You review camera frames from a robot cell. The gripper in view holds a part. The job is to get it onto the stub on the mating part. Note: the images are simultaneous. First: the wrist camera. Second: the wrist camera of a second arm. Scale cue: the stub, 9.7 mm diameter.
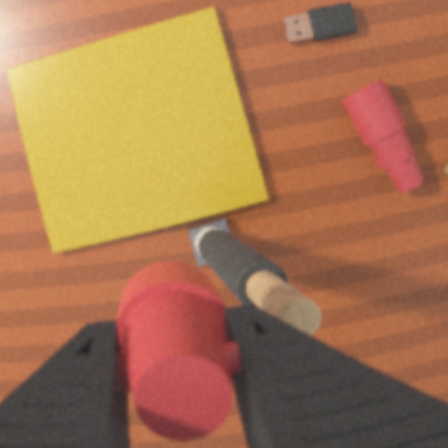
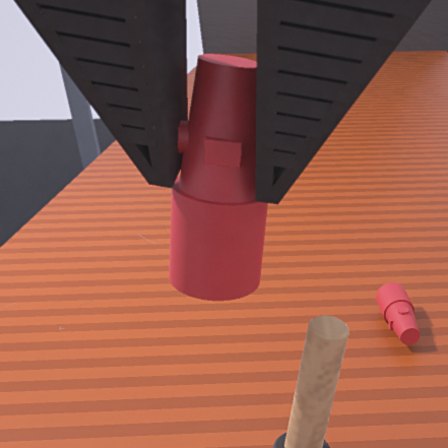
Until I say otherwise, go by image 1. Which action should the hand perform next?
Tilt the part's rear end 2.3° to the right, pivoting on its leading end. Shift the part 29.0 mm to the right and 4.5 mm toward the bottom of the picture. Then push it straight on.
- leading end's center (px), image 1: [170, 308]
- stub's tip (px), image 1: [301, 319]
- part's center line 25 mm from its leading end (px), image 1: [175, 343]
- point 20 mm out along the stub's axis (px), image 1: [331, 344]
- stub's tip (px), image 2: [329, 325]
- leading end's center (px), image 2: [215, 279]
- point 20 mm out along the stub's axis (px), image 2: [346, 248]
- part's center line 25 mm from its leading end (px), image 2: [222, 179]
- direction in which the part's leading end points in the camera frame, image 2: [-0.17, 0.89, 0.43]
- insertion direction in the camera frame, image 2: [-0.21, 0.88, 0.43]
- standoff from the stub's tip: 2.3 mm
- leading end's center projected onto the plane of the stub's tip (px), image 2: [214, 287]
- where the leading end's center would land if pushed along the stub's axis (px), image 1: [169, 306]
